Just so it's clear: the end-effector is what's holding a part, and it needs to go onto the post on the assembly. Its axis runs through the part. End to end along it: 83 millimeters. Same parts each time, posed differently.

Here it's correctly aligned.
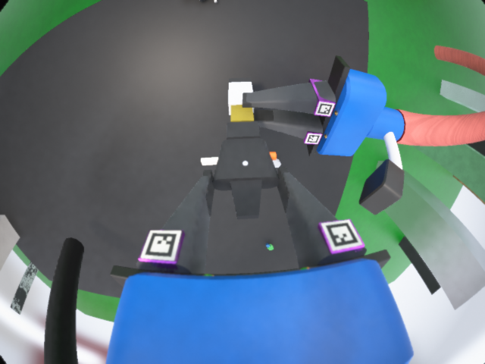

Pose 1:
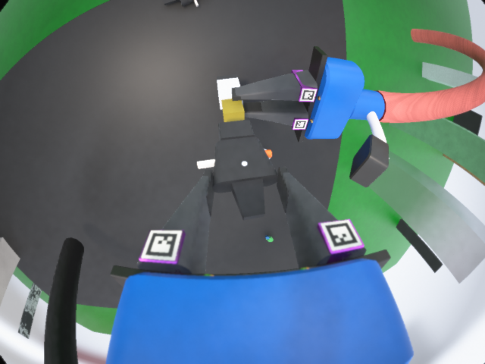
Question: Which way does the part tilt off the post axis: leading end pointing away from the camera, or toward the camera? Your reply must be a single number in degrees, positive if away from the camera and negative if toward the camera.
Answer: -3

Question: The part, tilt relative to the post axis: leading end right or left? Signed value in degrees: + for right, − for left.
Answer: -2

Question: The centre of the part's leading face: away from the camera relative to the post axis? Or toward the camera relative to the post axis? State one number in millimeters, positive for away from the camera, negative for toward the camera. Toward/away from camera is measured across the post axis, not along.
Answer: -6

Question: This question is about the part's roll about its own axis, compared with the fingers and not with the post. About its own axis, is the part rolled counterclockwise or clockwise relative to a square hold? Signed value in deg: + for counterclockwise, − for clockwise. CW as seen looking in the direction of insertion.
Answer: -5
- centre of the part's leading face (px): (233, 128)
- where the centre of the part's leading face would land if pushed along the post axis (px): (231, 112)

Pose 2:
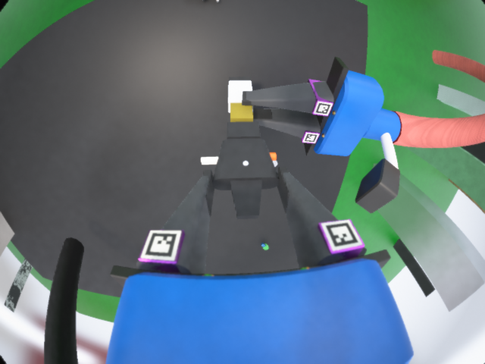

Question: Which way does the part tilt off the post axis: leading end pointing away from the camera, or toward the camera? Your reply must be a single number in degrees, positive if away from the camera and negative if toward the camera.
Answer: 0

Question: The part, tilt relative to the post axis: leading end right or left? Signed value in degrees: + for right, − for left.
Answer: 0

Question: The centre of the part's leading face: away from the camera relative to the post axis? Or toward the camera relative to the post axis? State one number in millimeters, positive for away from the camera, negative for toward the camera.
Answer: 0

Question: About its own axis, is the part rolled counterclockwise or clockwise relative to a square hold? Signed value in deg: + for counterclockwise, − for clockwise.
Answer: -2
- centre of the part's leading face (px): (242, 128)
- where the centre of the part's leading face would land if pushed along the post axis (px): (242, 122)

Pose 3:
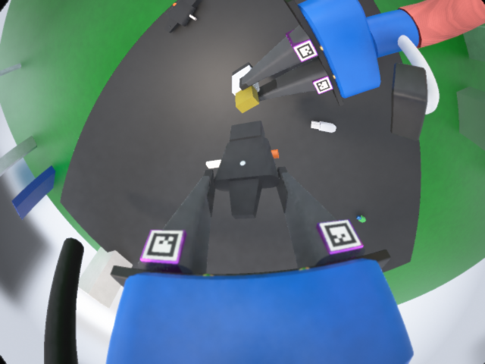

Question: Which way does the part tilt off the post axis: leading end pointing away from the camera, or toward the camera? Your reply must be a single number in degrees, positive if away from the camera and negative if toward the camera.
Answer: 2

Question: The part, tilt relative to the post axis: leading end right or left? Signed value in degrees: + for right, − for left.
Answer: 5

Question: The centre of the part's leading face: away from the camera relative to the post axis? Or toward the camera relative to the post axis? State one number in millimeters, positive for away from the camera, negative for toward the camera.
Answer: 6

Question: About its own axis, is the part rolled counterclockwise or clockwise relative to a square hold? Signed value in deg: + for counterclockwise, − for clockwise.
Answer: 15
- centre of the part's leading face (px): (248, 129)
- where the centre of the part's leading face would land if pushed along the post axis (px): (246, 109)

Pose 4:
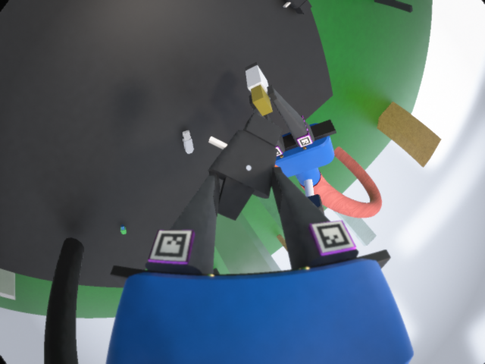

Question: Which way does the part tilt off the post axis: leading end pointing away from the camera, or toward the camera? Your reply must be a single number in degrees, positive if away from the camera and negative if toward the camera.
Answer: -7

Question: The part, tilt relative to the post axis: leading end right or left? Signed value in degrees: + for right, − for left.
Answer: 27

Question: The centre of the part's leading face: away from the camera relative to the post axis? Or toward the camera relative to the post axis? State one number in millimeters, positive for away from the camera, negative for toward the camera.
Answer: -4

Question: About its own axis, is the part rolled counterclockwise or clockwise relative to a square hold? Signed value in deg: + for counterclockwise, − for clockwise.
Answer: -18
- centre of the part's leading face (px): (264, 125)
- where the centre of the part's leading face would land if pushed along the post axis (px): (260, 104)

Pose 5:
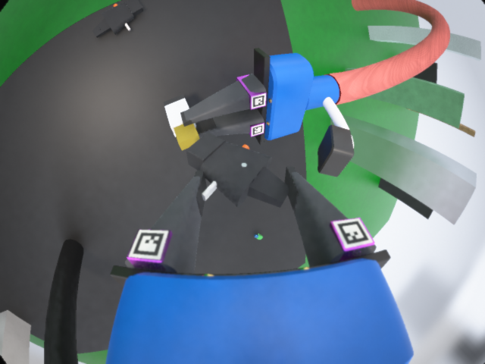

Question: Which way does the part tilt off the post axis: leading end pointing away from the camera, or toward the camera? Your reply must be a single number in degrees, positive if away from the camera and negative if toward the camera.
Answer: -2

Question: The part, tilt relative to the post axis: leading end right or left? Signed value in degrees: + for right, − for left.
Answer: -31

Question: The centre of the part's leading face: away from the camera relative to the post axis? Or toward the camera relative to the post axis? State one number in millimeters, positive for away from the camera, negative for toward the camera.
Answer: -15

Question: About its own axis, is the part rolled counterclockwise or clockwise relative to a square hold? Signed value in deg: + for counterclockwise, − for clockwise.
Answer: -12
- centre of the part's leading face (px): (198, 148)
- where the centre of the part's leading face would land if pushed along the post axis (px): (191, 131)
